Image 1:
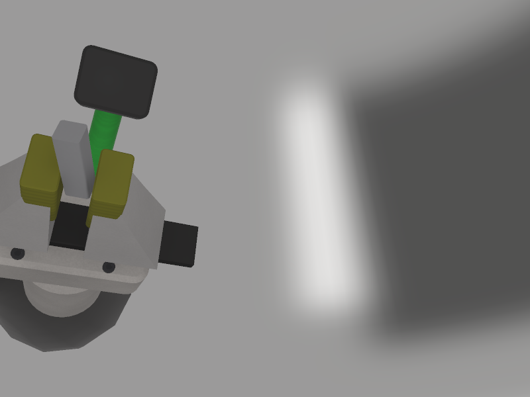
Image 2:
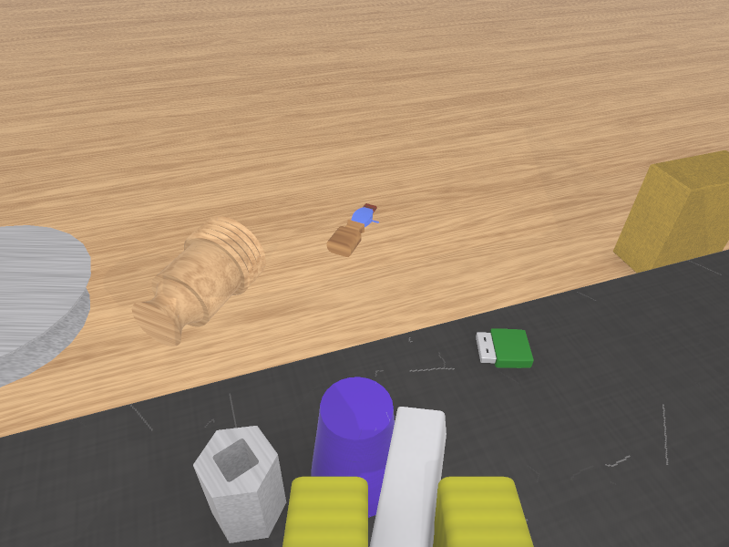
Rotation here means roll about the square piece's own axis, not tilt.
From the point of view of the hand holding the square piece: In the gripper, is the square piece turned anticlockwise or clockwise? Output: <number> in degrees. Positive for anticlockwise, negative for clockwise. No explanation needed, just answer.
9
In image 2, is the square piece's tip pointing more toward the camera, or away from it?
Away
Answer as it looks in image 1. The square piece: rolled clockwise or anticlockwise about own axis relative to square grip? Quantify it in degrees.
9° clockwise
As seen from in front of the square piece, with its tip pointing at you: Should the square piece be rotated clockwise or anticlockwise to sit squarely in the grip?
Anticlockwise
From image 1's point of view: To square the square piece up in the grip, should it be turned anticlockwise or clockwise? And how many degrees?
9° anticlockwise
